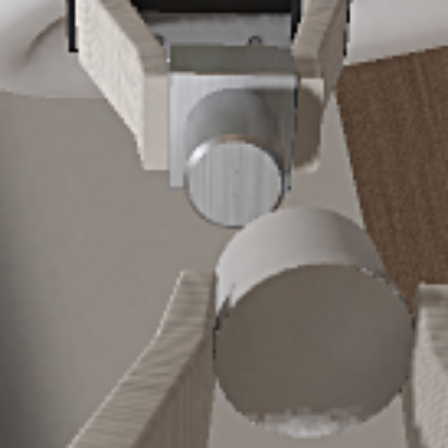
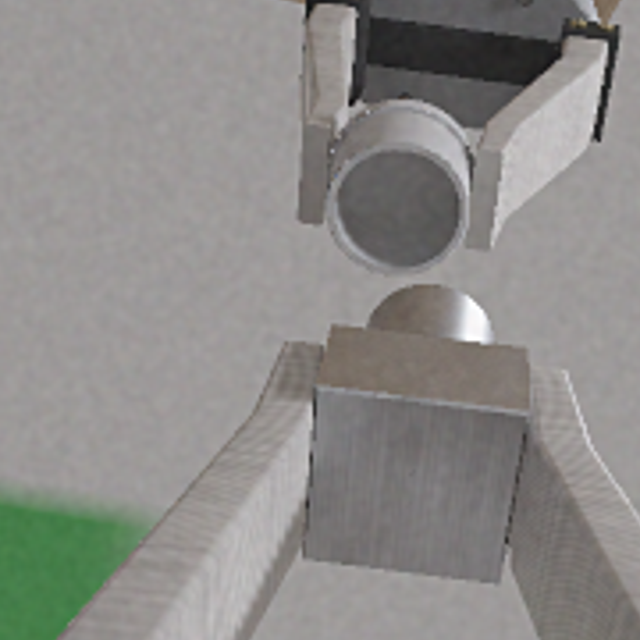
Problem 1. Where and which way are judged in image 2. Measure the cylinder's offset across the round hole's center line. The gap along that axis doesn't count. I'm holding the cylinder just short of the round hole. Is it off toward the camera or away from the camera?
It's off away from the camera.
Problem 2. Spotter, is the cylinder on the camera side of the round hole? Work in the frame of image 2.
No
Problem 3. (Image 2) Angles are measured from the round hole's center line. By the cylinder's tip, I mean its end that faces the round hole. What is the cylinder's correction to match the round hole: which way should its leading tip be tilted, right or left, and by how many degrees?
Left, 2 degrees
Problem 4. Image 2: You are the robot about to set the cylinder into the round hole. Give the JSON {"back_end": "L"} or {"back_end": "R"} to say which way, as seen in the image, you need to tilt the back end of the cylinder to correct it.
{"back_end": "R"}
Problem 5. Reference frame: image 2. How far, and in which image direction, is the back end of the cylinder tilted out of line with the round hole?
2° to the left
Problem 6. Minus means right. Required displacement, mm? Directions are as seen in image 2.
7.7 mm
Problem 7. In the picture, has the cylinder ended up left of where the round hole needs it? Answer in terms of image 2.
No
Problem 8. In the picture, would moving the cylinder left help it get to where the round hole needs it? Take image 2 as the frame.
Yes
